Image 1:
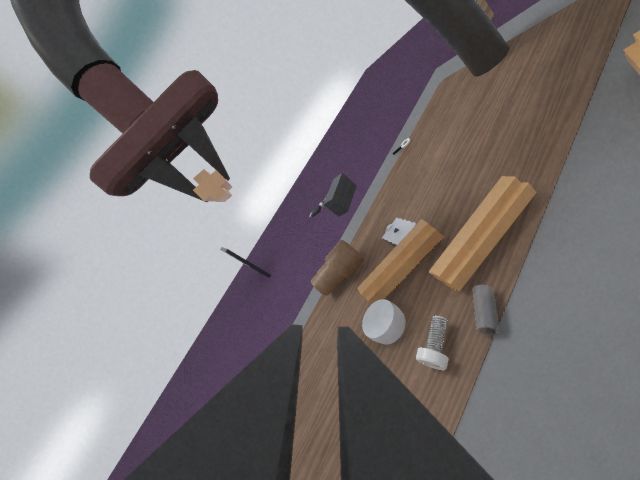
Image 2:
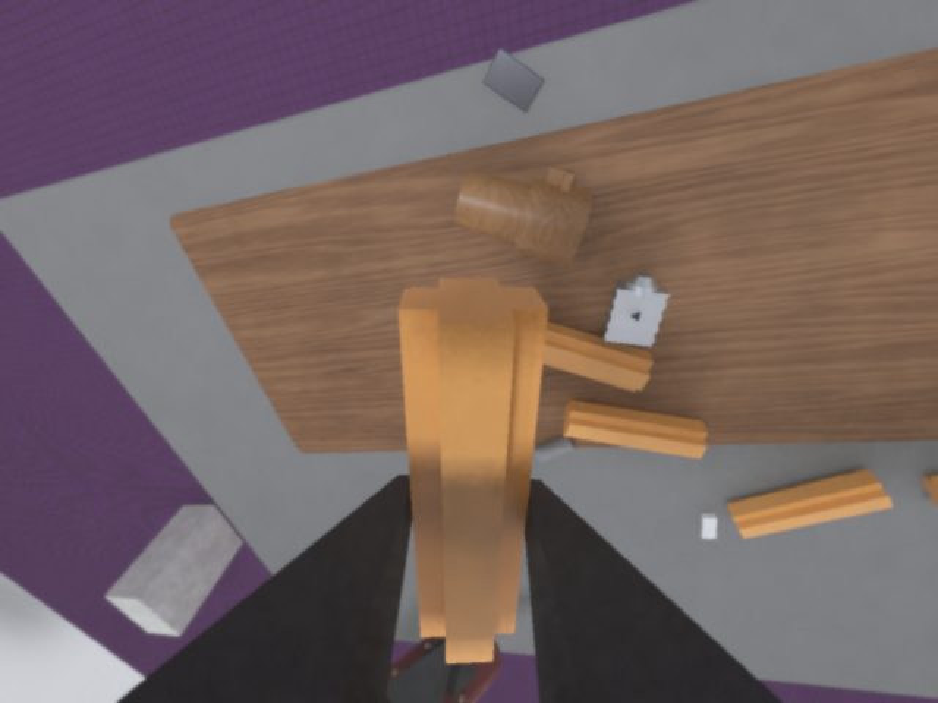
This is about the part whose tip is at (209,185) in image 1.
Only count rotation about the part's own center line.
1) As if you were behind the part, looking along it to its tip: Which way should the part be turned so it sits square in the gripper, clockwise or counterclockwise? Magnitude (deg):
clockwise, 5 degrees
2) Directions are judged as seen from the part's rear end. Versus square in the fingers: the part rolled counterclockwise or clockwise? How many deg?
counterclockwise, 5 degrees
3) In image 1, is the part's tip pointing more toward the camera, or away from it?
toward
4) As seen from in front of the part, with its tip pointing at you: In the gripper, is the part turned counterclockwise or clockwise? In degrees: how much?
clockwise, 5 degrees
